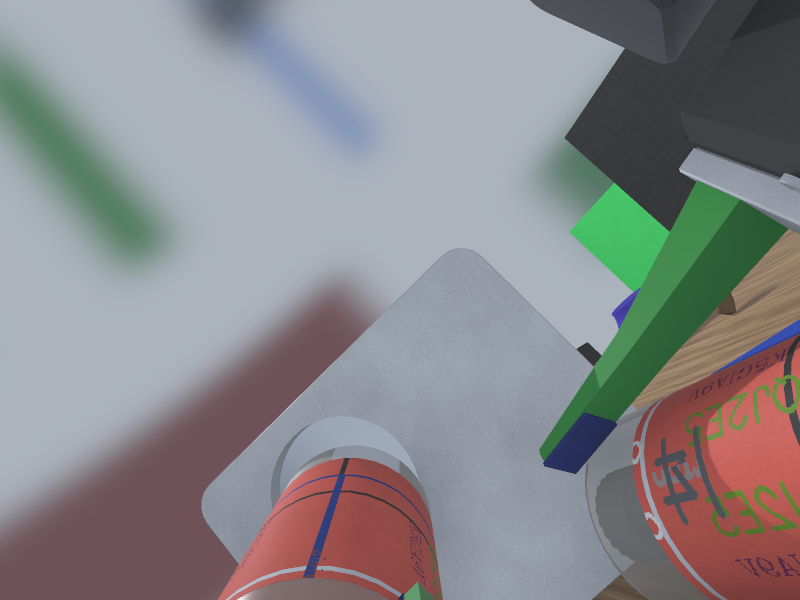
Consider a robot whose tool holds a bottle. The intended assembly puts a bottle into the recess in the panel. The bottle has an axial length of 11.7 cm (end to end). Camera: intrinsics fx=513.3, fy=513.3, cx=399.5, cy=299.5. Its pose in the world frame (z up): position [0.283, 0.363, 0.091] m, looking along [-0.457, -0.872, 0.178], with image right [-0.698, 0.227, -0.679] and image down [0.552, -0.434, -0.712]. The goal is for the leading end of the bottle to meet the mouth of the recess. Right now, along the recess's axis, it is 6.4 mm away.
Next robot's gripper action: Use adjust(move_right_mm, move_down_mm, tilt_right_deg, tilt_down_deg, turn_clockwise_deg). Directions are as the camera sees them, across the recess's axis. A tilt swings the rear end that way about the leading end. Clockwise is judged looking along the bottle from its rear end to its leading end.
adjust(-5.9, -5.6, -11, -4, 0)
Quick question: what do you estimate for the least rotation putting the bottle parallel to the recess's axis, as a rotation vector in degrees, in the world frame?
[9, -6, -5]
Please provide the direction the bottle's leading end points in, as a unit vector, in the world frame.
[-0.46, -0.87, 0.18]
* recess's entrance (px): x=343, y=495
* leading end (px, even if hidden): x=355, y=519
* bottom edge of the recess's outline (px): x=343, y=576
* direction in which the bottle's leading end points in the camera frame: [0.00, 0.00, 1.00]
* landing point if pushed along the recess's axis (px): x=360, y=512
